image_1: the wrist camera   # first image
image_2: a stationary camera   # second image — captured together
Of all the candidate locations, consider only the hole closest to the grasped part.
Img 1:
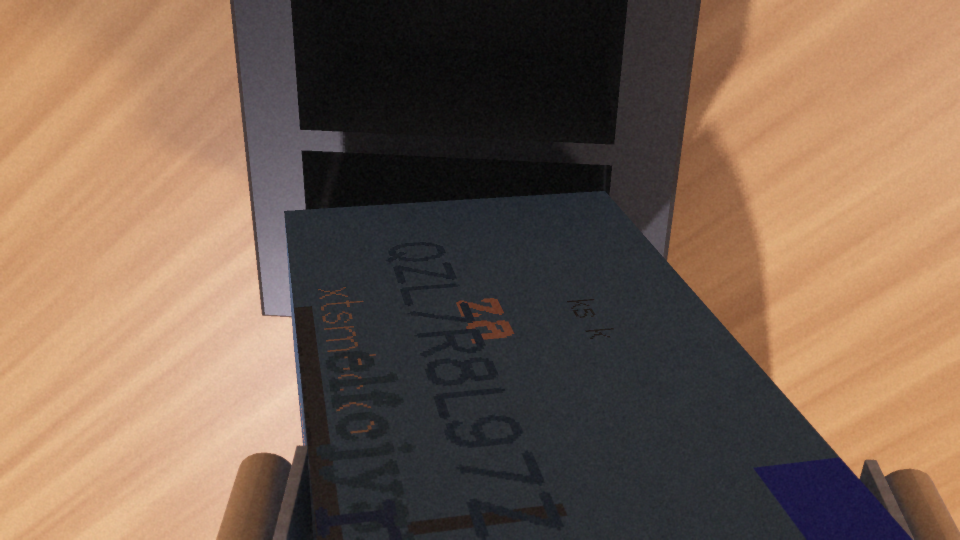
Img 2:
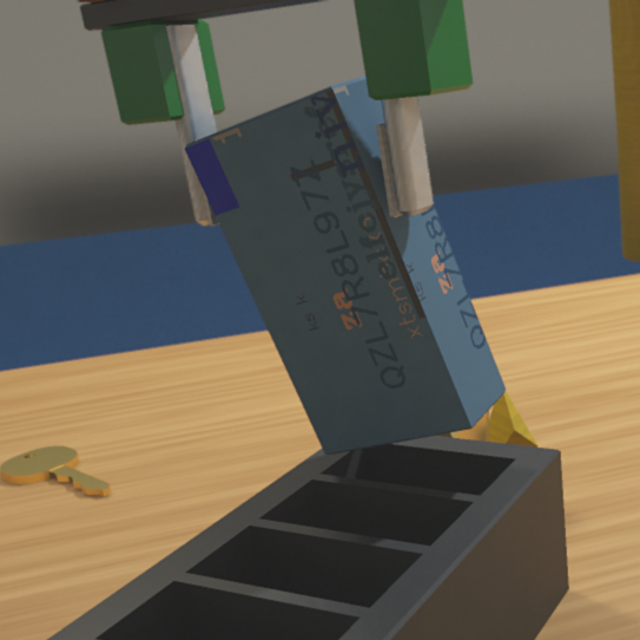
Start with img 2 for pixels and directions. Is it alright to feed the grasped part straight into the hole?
Not yet. Swing the grasped part's tail end 16° to the right and 4° toward the viewer, pivoting on its tip. Move the grasped part 1 mm to the left and 1 mm toward the viewer. Then guide it straight in.
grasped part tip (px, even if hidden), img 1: x=448, y=265
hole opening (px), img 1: x=455, y=222
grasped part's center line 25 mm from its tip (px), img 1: x=484, y=350
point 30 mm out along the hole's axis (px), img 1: x=433, y=329
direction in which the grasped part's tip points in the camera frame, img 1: [-0.21, -0.42, 0.88]
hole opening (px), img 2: x=418, y=466
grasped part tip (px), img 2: x=416, y=424
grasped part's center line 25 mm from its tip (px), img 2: x=378, y=336
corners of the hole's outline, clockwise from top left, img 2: x=319, y=473, x=364, y=440, x=516, y=458, x=480, y=495
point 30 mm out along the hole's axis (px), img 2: x=406, y=357
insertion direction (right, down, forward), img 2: [0.06, 0.95, 0.31]
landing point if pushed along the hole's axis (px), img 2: x=420, y=464
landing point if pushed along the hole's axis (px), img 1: x=455, y=229

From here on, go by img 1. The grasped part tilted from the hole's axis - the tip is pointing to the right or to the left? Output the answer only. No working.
left

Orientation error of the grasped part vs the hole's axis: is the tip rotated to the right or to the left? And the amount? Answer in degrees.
15° left
